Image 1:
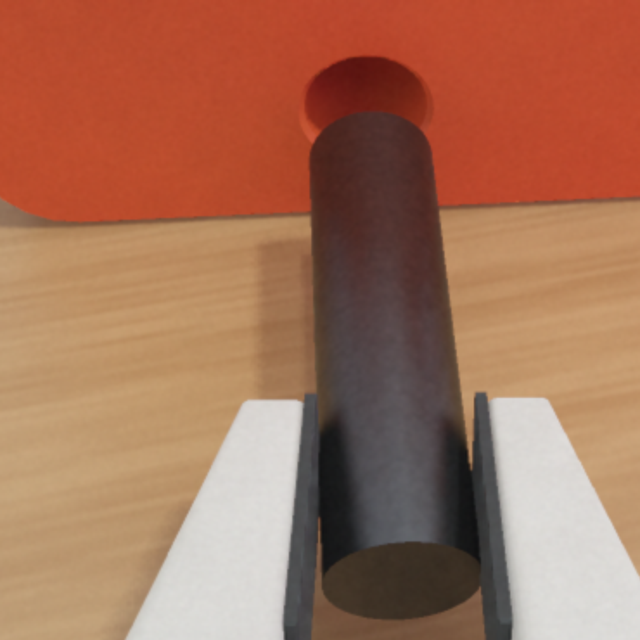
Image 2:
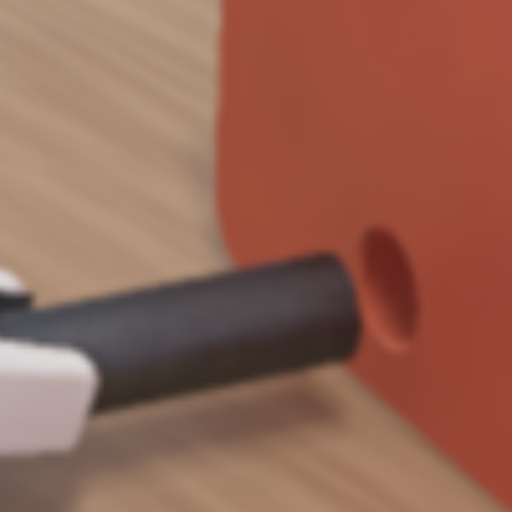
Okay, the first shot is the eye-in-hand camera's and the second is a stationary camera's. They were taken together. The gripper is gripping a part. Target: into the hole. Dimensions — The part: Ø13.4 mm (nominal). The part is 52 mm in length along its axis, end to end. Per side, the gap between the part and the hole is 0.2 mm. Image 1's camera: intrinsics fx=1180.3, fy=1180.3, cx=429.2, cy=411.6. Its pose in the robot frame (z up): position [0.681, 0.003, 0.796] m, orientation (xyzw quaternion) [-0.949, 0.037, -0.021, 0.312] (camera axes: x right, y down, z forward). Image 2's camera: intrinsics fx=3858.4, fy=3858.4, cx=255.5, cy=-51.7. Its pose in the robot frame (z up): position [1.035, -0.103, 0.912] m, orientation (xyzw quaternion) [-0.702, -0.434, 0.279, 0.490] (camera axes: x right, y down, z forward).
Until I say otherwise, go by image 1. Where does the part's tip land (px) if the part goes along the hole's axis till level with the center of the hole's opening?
(367, 118)
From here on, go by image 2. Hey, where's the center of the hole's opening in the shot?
(386, 287)
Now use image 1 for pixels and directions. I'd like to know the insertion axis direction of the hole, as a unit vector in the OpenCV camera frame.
[-0.08, -0.80, 0.59]
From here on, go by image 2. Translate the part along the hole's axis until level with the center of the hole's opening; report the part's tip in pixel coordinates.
(386, 295)
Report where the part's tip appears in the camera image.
(334, 306)
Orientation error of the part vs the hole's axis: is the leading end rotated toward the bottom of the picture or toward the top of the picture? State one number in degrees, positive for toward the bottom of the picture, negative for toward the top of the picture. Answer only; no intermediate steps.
0
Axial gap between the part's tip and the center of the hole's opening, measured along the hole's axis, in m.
0.0070 m
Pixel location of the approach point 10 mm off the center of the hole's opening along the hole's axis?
(312, 303)
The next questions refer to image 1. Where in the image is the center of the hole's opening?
(366, 111)
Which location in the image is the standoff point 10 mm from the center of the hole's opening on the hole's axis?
(371, 172)
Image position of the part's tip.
(370, 160)
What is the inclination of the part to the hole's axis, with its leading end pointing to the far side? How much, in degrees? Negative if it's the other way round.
0
